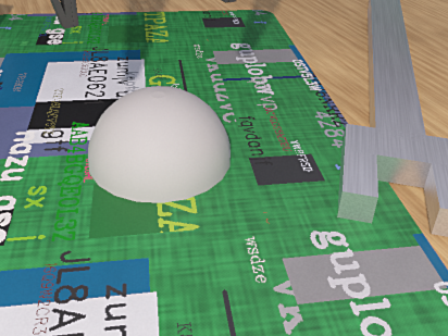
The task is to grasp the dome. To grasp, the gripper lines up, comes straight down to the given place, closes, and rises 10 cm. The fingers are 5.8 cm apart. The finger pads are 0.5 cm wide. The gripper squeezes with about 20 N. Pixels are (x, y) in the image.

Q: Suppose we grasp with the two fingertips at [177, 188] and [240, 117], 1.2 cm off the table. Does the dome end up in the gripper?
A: No
